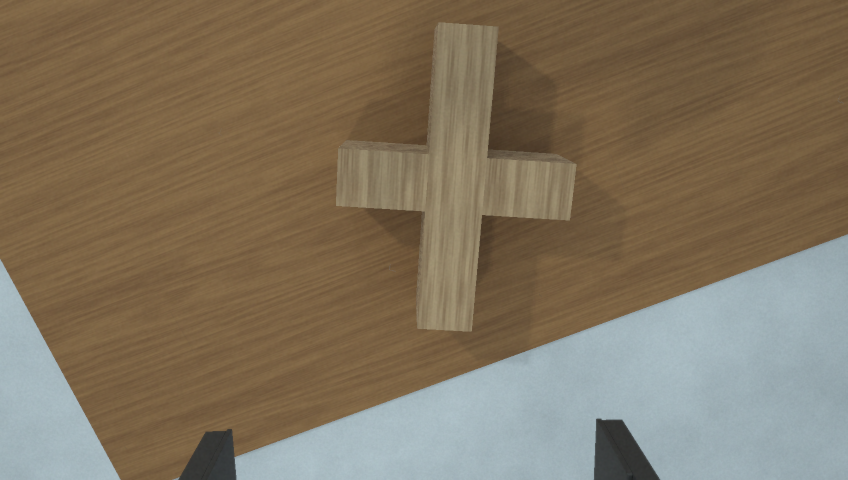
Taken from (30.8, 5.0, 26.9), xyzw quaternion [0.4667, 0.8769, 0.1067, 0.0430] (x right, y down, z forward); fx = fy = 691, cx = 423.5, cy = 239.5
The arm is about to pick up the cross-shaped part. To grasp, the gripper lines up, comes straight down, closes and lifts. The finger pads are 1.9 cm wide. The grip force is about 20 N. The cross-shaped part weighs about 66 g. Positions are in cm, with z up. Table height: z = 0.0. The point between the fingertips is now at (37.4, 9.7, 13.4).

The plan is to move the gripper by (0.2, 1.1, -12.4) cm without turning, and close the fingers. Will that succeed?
Yes.

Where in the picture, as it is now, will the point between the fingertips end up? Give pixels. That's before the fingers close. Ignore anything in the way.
(432, 310)

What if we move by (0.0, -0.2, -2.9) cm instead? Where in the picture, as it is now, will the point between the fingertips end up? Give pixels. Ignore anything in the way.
(408, 399)
